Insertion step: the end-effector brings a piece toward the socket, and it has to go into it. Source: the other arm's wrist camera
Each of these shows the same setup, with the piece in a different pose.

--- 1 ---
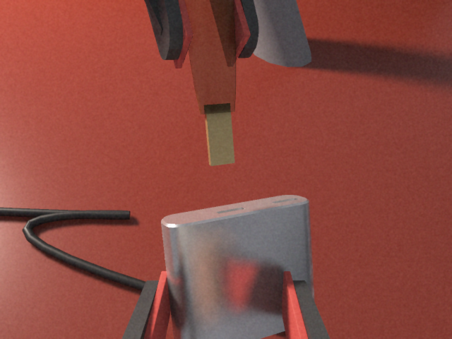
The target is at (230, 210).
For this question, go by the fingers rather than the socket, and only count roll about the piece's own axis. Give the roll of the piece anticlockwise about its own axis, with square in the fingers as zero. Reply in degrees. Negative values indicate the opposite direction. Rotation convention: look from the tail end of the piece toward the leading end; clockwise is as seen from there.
0
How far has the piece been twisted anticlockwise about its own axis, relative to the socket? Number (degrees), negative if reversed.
0
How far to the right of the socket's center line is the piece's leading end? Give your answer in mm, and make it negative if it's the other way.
-1.5
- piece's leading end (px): (222, 164)
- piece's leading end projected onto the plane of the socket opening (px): (225, 210)

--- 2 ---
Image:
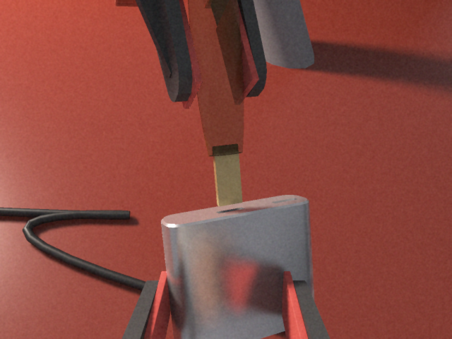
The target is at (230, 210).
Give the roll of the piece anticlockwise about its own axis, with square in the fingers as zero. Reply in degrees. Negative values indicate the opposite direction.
0
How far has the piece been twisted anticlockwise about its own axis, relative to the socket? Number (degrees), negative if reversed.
0
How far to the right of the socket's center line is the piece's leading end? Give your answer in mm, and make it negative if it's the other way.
0.0
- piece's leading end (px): (229, 204)
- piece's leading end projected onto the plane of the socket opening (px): (230, 210)

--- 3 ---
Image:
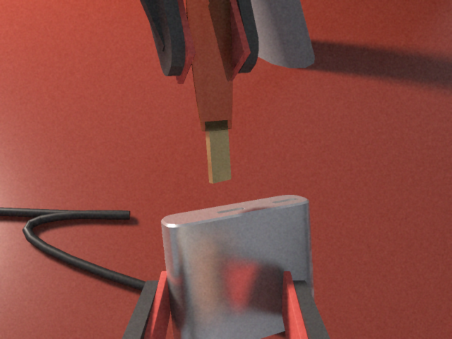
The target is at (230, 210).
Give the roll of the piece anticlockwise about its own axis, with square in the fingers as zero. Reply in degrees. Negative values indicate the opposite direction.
23
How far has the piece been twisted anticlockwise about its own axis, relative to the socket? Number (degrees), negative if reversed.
23
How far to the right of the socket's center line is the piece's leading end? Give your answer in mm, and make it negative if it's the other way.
-2.5
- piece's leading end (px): (220, 181)
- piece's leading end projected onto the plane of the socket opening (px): (223, 211)

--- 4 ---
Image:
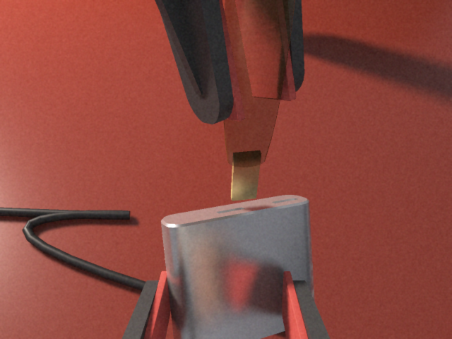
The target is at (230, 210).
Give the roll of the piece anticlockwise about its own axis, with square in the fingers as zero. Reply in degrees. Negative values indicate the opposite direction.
-25
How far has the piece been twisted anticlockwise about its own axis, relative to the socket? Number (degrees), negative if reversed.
-13
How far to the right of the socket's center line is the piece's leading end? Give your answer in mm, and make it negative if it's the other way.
4.8
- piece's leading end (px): (243, 197)
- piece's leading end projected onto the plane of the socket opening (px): (244, 207)

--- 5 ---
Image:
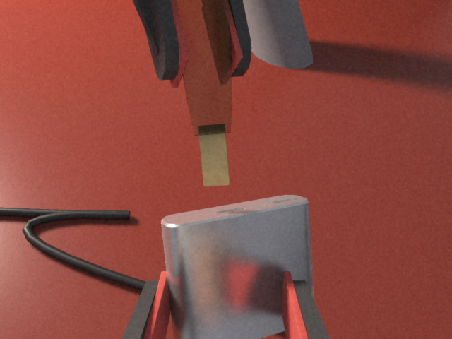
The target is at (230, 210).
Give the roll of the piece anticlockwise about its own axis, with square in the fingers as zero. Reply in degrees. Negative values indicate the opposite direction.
-29
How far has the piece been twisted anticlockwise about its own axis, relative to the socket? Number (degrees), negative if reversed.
-29
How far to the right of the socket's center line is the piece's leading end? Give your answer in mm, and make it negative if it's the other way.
-3.9
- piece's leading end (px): (216, 185)
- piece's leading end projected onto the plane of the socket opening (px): (219, 212)

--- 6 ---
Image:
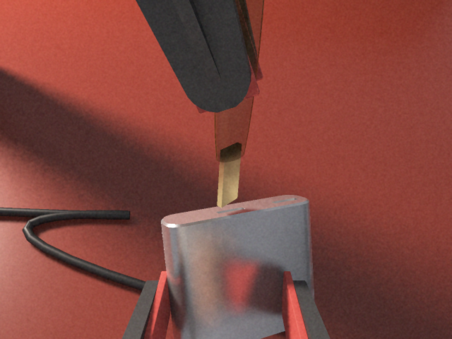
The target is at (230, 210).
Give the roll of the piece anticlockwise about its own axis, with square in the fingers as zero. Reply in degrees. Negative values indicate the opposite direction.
-30
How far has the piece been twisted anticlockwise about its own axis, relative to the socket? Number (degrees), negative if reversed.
29
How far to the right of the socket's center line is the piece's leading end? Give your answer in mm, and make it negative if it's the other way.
-0.8
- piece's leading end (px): (227, 202)
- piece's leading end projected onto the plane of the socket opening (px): (228, 212)

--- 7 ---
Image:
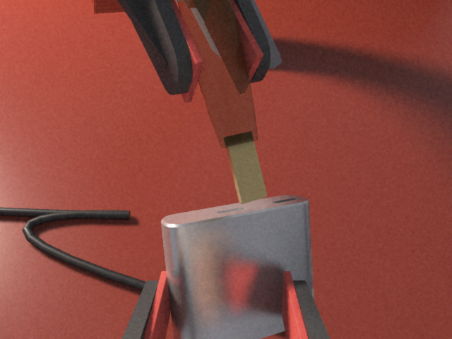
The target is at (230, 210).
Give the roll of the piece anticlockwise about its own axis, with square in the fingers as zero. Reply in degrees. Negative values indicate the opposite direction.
0
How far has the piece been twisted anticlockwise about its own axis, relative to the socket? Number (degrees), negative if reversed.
4
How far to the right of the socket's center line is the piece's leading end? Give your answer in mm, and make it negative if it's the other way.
7.6
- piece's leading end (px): (253, 200)
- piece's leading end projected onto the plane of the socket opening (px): (255, 221)

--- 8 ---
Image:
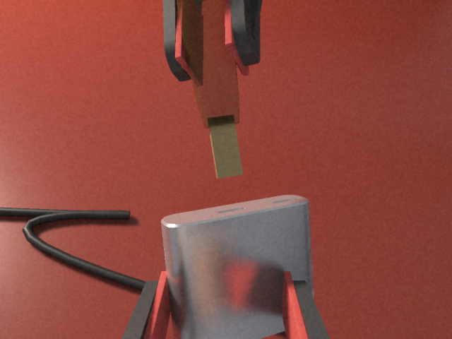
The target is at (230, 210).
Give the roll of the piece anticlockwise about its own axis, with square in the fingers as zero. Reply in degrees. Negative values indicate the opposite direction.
30
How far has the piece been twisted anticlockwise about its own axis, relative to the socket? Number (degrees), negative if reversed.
-9
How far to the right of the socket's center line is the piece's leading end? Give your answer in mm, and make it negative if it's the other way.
0.8
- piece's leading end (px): (230, 176)
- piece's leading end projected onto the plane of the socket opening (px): (232, 211)
